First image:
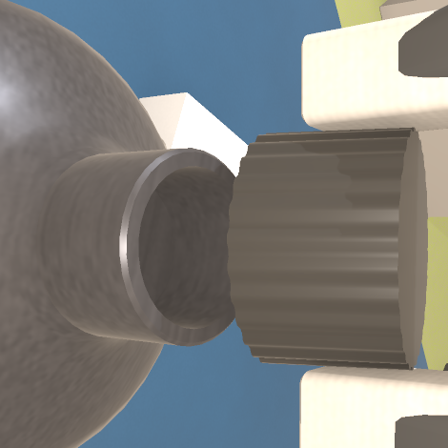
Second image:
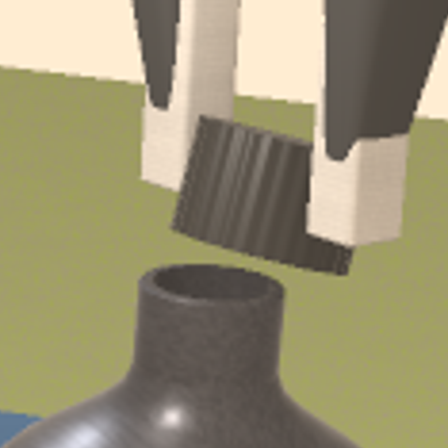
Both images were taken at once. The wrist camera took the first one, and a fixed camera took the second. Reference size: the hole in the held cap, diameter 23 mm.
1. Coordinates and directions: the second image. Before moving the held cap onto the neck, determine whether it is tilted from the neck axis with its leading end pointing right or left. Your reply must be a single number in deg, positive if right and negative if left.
-10
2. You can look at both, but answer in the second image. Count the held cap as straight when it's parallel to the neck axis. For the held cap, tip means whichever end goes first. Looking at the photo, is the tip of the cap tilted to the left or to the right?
To the left.
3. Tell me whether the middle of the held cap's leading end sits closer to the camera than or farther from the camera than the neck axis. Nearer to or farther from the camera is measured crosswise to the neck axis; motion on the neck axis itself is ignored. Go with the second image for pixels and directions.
Farther
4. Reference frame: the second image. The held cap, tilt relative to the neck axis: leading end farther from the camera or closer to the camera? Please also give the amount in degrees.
Closer, 11°
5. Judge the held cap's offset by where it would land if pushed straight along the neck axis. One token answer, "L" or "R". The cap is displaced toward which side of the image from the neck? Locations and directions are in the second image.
R
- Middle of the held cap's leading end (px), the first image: (273, 249)
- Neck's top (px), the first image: (199, 248)
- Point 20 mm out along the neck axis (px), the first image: (366, 252)
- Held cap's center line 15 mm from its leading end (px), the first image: (400, 250)
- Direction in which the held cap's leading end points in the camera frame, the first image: [-0.97, -0.02, 0.23]
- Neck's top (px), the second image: (212, 283)
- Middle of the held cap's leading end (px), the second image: (258, 251)
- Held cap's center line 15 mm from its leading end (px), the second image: (286, 150)
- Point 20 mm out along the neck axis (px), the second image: (223, 146)
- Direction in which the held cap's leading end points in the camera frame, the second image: [-0.25, 0.95, 0.20]
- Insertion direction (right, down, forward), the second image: [-0.06, 0.92, 0.38]
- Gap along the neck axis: 3.6 mm
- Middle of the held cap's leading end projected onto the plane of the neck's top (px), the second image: (256, 275)
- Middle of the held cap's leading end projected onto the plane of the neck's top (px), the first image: (248, 249)
